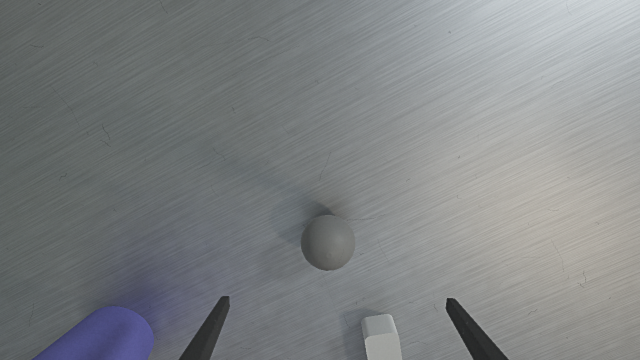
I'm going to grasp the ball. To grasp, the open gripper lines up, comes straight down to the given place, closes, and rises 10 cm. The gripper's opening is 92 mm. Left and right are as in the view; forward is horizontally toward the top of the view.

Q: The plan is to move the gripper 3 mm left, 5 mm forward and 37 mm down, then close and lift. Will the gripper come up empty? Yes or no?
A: Yes

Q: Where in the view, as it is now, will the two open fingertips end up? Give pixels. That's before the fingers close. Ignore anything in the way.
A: (241, 249) and (414, 251)

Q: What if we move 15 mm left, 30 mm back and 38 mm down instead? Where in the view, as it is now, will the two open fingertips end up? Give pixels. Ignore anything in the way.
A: (224, 306) and (389, 307)

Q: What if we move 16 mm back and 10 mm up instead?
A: (226, 350) and (451, 352)
